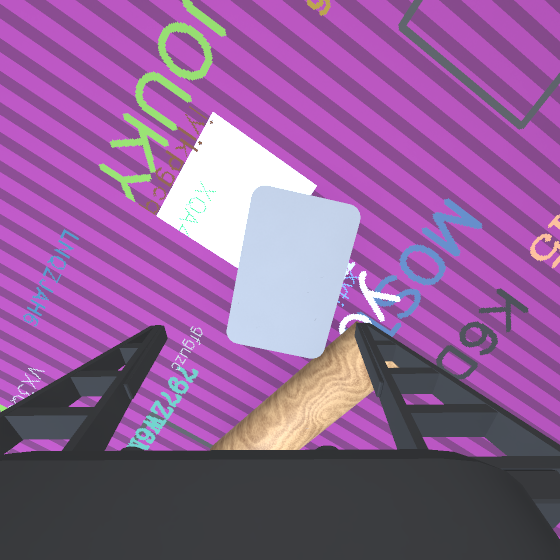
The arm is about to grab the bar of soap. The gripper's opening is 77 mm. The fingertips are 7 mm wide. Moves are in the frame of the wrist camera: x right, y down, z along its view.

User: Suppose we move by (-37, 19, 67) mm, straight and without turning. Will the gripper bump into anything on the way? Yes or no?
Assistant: Yes

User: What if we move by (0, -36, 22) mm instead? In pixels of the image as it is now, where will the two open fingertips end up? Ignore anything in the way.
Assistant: (185, 249) and (342, 247)

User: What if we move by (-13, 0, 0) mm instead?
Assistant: (135, 331) and (323, 329)

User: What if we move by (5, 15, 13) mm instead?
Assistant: (189, 359) and (357, 357)

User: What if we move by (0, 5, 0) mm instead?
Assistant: (166, 343) and (355, 341)

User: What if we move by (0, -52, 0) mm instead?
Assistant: (166, 205) and (355, 202)

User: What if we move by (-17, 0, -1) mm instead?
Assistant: (122, 332) and (312, 330)
